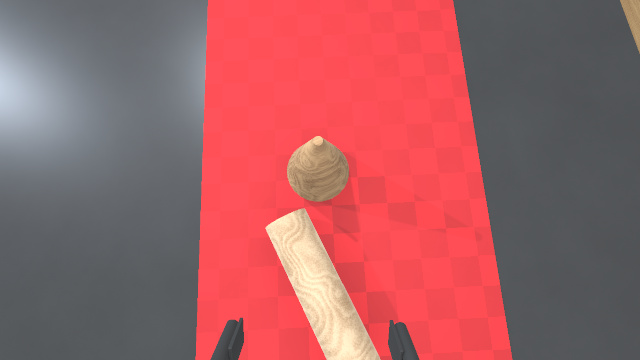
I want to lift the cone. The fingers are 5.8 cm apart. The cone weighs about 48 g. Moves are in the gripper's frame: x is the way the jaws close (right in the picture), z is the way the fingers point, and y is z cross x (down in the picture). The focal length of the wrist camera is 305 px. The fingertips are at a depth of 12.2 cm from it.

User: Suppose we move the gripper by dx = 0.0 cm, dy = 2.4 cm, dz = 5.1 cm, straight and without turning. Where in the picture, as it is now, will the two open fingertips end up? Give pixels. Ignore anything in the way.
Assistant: (266, 303) and (366, 305)

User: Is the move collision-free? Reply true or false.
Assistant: true

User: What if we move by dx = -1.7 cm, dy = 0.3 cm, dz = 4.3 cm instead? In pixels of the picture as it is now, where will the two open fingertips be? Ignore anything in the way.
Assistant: (231, 279) and (339, 280)

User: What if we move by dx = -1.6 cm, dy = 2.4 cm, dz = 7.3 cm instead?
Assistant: (247, 282) and (336, 284)

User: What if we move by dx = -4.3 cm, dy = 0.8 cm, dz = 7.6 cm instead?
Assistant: (206, 257) and (295, 259)

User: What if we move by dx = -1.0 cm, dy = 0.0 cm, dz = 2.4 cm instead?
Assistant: (235, 294) and (356, 296)

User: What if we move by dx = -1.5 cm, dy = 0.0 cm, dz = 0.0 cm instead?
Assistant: (205, 328) and (350, 331)

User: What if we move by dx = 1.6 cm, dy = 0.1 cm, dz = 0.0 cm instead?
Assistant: (283, 331) and (428, 333)
